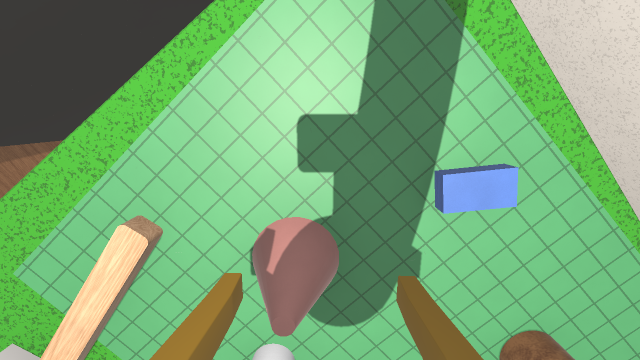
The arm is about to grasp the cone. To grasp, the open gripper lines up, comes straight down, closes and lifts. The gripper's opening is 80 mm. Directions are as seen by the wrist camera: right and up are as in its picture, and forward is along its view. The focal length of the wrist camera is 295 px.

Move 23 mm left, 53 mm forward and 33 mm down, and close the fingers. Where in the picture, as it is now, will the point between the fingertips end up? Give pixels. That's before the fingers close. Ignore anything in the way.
[286, 306]

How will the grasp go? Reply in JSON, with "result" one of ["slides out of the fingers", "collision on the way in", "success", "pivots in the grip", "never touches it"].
{"result": "success"}
